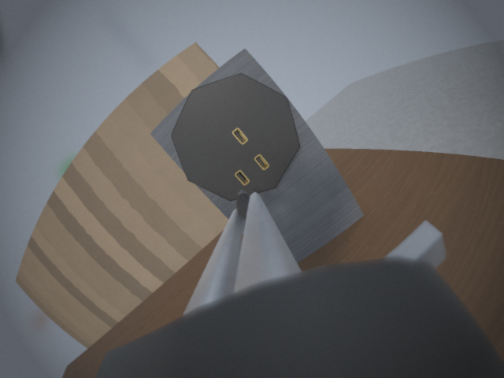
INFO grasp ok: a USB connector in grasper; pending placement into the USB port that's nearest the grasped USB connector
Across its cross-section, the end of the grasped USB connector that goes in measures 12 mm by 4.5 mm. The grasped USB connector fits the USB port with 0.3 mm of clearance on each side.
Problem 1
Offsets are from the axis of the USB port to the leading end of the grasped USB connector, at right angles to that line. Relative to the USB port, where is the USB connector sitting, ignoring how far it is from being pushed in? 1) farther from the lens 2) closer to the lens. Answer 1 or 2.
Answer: 1

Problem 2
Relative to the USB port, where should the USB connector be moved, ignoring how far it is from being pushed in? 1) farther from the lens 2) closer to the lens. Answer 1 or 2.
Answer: 2

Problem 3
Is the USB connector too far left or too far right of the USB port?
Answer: right

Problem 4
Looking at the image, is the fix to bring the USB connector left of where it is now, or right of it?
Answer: The fix is to bring it left.

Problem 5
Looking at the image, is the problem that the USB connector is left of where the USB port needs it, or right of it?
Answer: It's right of it.
